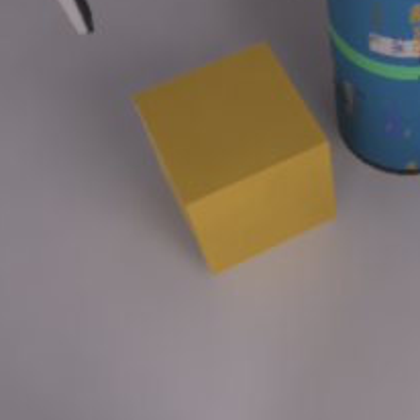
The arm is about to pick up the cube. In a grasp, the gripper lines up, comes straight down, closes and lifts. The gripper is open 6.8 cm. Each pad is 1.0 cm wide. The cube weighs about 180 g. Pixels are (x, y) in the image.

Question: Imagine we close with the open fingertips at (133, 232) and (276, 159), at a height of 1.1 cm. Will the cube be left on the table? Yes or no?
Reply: Yes
